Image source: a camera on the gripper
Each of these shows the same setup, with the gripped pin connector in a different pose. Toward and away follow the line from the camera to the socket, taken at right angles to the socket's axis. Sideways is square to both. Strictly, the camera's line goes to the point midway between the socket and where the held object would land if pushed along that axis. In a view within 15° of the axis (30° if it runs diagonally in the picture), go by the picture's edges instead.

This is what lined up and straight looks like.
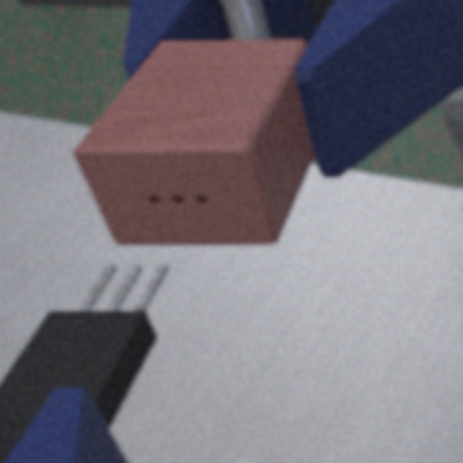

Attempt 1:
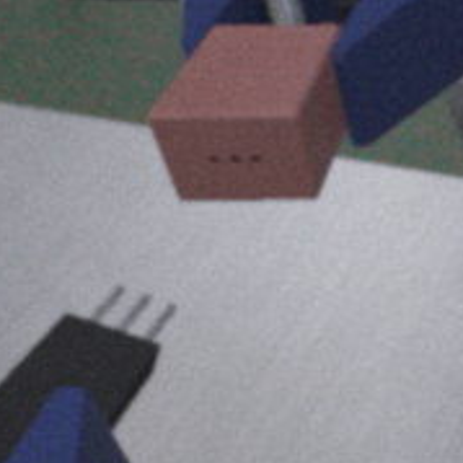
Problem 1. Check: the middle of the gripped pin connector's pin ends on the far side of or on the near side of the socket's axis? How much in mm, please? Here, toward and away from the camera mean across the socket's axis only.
Near side, 1.3 mm
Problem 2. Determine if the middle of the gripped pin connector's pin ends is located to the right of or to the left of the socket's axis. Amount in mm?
Left, 1.1 mm
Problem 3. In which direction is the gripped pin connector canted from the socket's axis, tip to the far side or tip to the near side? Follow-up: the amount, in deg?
Far side, 10 deg
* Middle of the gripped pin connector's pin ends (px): (146, 298)

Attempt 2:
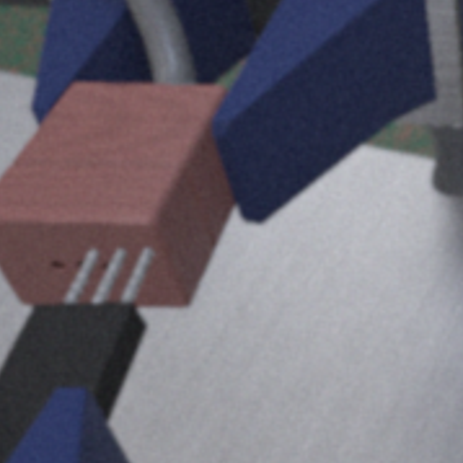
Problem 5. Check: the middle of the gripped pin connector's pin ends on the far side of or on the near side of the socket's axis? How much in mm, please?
Near side, 9.3 mm
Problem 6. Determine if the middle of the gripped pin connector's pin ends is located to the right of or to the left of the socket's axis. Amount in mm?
Right, 2.4 mm
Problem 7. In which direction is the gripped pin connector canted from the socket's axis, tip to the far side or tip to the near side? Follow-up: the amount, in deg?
Near side, 1 deg
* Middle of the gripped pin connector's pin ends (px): (121, 252)

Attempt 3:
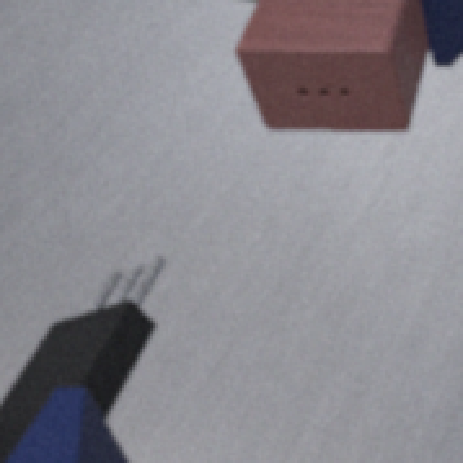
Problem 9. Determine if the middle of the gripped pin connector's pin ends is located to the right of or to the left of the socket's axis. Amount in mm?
Left, 10.4 mm
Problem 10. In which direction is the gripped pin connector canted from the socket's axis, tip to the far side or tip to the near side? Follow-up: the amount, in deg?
Far side, 9 deg
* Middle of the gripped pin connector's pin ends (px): (139, 267)

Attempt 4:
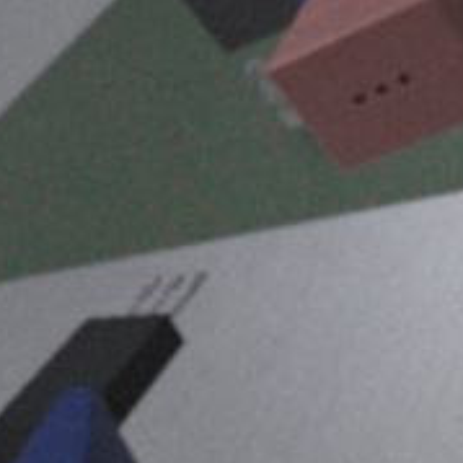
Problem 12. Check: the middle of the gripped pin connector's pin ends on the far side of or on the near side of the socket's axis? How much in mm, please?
Far side, 23.4 mm
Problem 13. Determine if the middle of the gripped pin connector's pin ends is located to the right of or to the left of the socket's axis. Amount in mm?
Left, 9.3 mm
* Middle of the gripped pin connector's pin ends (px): (181, 277)

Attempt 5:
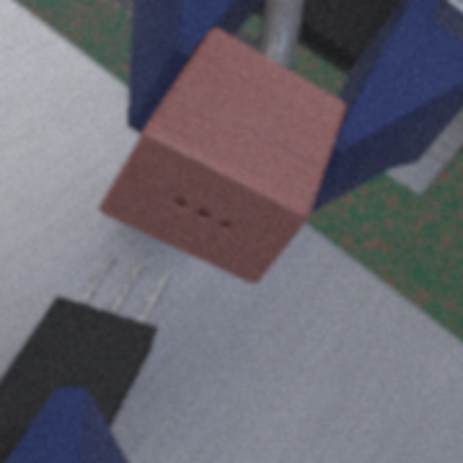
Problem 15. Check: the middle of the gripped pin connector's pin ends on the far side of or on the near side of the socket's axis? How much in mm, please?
Near side, 0.3 mm
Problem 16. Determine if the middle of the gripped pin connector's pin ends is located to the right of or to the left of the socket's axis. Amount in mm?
Left, 3.1 mm
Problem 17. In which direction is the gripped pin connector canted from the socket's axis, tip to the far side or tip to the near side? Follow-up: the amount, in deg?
Near side, 2 deg
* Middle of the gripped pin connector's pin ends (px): (139, 267)
